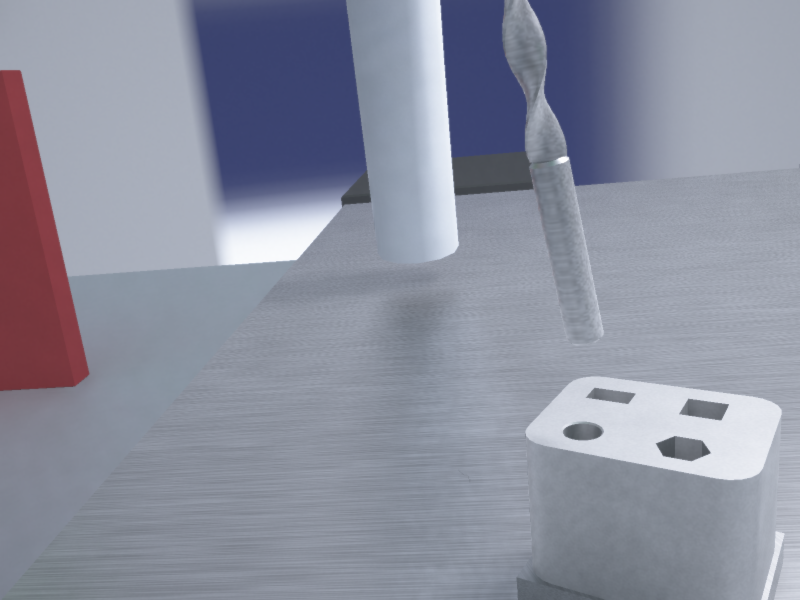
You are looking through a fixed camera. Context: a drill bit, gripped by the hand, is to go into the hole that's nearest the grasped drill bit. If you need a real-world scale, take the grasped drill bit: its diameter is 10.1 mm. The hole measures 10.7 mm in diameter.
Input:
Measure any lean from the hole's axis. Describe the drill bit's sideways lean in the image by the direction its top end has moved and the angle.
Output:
Left, 9°
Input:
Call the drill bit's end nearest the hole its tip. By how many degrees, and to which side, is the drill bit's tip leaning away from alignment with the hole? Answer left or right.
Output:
9 degrees, right
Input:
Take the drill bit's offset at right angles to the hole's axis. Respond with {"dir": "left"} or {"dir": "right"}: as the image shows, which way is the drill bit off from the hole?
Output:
{"dir": "right"}
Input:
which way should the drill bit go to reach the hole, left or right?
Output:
left
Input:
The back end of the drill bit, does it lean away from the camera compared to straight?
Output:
No
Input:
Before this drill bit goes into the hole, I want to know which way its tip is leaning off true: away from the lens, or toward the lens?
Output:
Away from the lens
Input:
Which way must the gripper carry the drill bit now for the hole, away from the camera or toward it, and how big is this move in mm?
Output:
Toward the camera, 5 mm.
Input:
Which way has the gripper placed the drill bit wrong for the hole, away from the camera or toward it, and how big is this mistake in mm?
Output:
Away from the camera, 5 mm.
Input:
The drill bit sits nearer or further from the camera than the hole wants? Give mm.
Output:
Further, 5 mm.
